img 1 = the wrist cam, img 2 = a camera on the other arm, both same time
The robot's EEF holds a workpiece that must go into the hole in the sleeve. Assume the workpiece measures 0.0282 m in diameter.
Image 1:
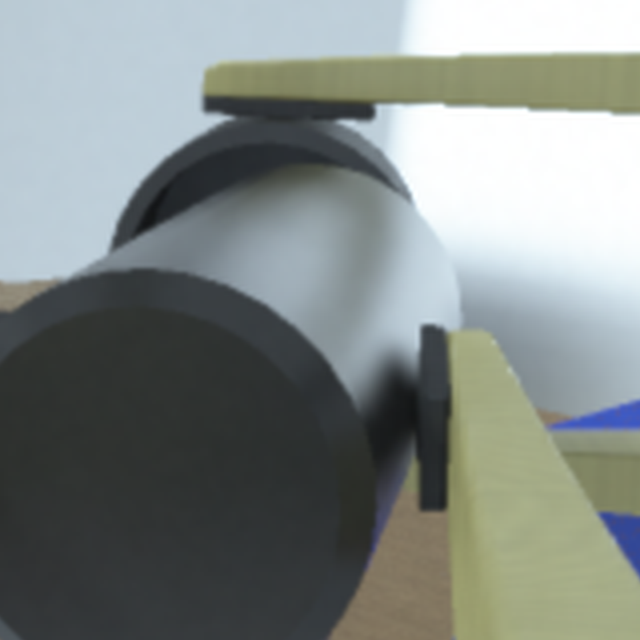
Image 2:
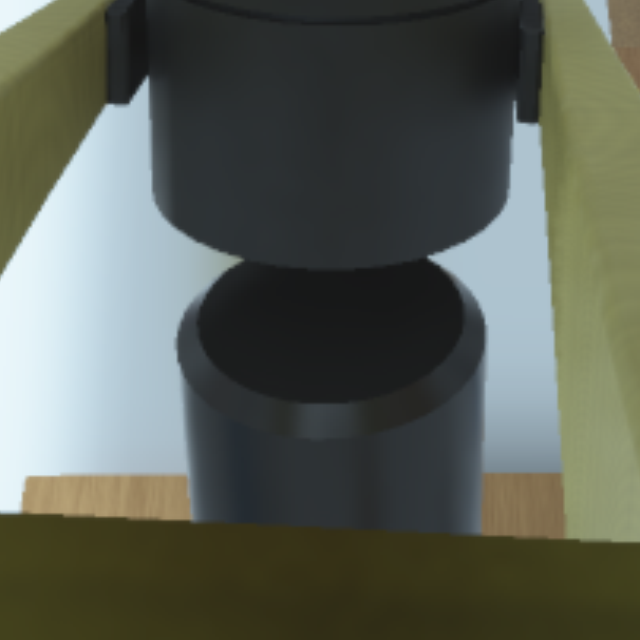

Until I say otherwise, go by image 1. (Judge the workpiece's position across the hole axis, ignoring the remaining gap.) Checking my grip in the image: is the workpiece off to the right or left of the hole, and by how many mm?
Right, 5 mm

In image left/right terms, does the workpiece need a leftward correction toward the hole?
Yes

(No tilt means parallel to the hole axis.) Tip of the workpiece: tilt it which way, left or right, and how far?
7° to the left

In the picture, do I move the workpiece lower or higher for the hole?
Move it higher in the picture.
